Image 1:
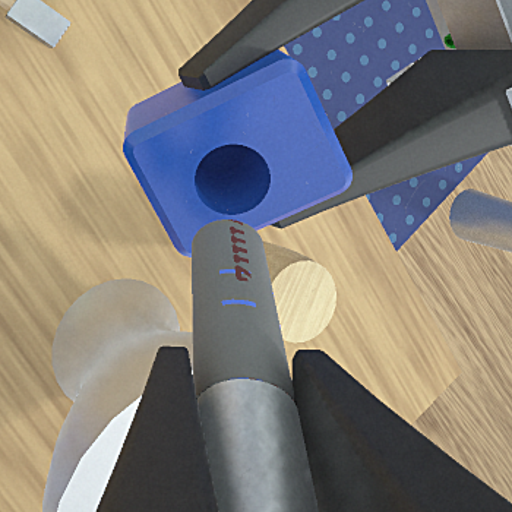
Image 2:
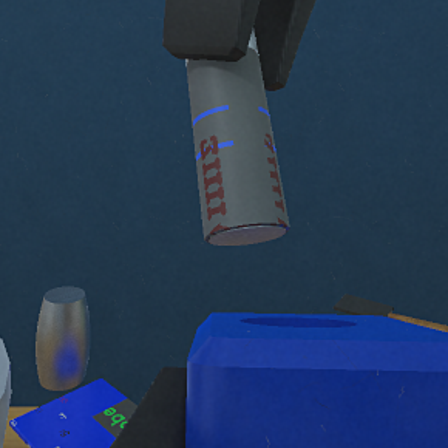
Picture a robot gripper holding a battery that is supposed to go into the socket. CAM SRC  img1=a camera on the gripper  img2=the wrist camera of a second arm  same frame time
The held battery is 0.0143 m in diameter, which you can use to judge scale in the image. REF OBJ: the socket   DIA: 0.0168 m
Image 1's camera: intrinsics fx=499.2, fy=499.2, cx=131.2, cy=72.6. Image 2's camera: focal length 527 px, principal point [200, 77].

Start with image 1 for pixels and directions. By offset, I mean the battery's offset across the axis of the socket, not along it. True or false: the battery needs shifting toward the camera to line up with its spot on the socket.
True

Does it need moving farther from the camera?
No.

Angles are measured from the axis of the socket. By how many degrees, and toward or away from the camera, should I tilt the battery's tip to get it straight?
8 degrees, away from the camera.

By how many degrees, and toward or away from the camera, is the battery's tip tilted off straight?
8 degrees, toward the camera.

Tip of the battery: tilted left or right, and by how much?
Right by 7°

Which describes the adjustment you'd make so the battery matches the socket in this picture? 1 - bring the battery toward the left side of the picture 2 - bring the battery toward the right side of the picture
2

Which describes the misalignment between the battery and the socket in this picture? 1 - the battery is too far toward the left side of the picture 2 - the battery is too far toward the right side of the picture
1
